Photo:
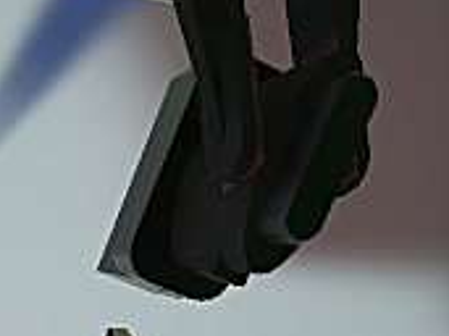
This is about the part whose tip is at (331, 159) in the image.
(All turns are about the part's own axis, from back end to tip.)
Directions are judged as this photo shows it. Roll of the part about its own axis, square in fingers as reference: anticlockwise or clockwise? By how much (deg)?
15 degrees clockwise
